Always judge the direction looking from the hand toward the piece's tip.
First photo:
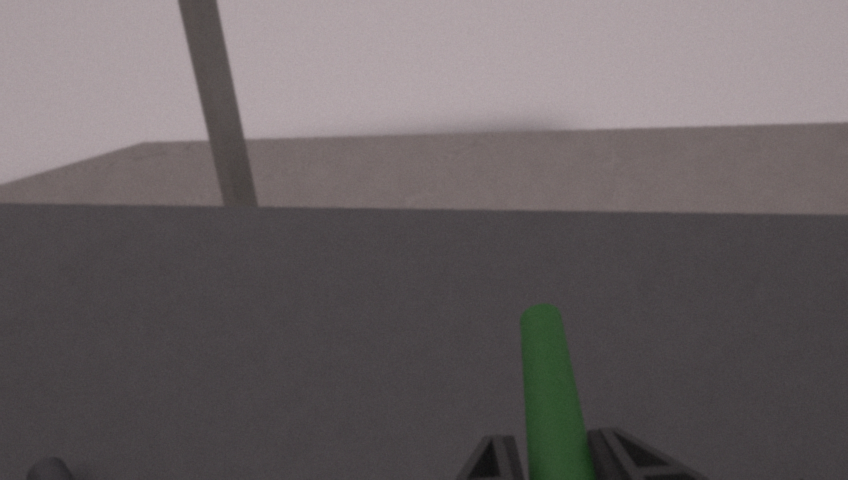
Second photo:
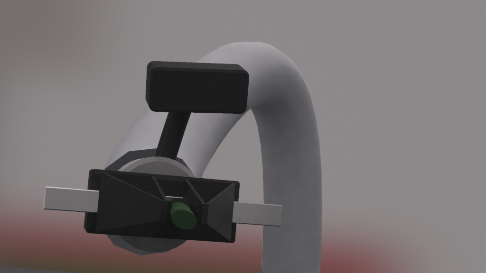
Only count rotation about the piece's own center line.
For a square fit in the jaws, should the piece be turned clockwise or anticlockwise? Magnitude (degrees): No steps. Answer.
17 degrees clockwise
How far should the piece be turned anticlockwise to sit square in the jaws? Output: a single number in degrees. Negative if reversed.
-17
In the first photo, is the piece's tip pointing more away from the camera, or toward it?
Away
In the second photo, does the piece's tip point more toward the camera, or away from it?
Toward
